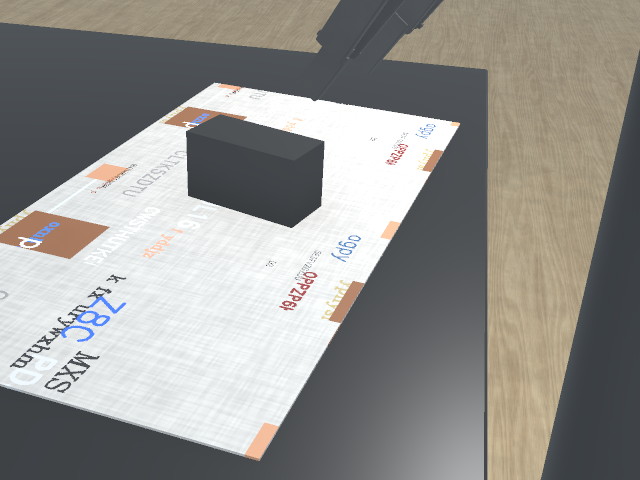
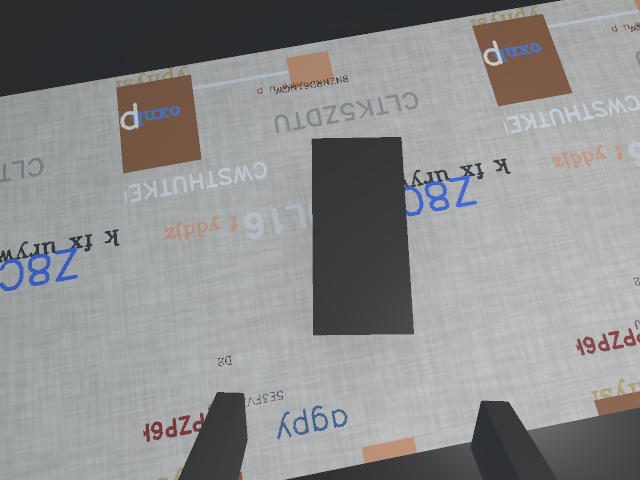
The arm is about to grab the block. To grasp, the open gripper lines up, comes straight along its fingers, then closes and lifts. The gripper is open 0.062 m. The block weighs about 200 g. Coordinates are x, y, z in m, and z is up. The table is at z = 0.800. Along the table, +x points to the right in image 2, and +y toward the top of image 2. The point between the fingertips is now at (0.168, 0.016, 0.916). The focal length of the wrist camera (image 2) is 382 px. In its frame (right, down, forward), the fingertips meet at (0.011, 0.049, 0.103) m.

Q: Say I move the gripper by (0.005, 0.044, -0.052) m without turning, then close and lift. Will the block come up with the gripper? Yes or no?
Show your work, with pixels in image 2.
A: Open fingertips: (286, 280) and (431, 284)
Their height above the table: 0.063 m
Way in: clear.
Between the pads: nothing. They close 0.005 m short of it.
Answer: No
